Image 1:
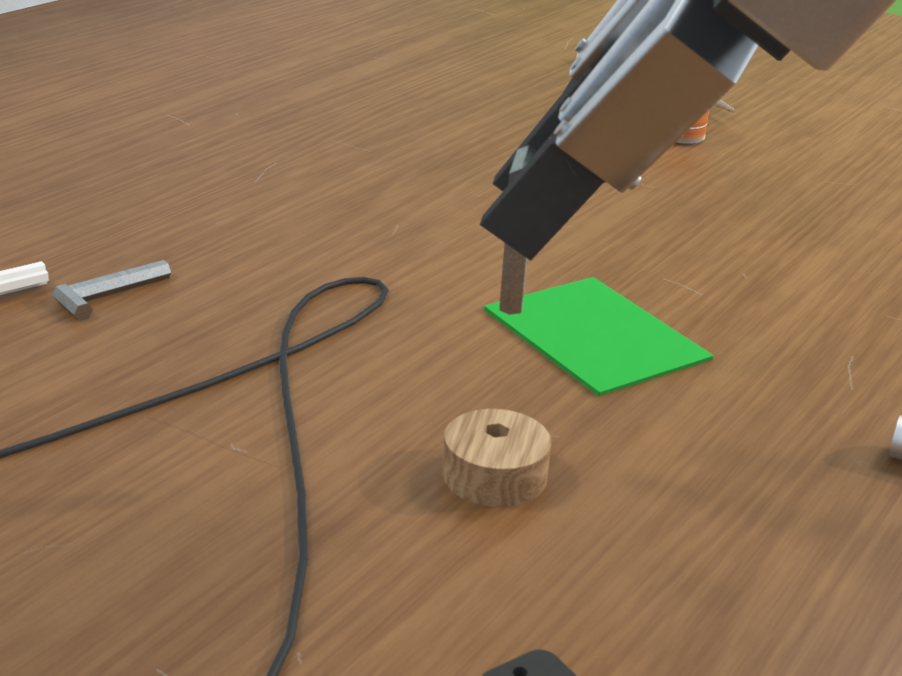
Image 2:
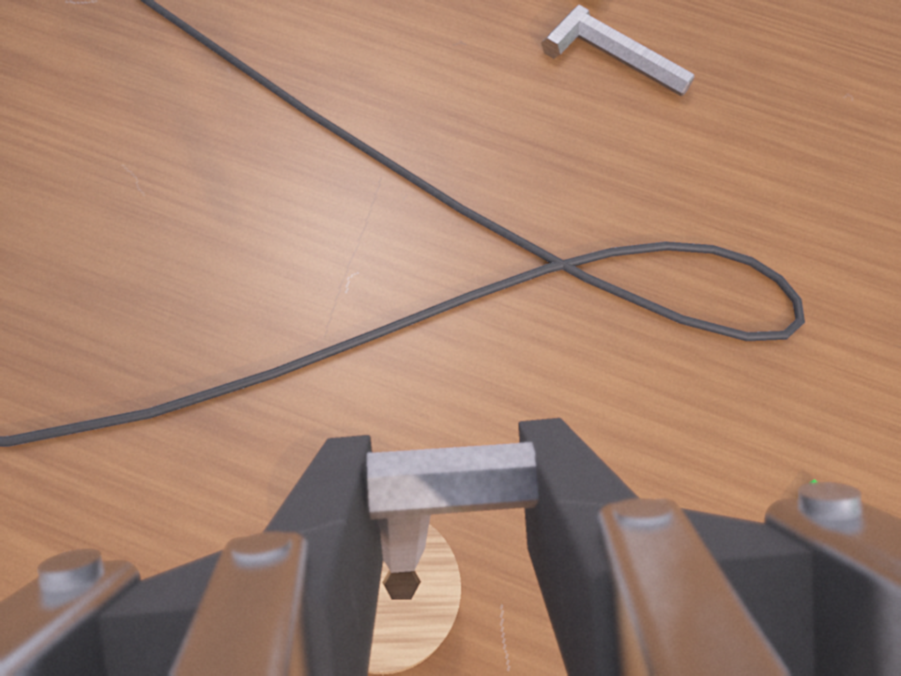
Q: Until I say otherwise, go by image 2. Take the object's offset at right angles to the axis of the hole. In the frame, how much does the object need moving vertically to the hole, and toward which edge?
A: 1.1 mm, toward the top edge
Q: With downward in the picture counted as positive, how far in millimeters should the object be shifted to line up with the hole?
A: -1.1 mm
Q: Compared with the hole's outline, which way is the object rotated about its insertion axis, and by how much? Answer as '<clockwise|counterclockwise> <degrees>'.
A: counterclockwise 4
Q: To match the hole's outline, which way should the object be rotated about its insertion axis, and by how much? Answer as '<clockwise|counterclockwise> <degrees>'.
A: clockwise 4
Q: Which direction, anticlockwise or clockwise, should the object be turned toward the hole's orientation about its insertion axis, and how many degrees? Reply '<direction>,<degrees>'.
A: clockwise,4
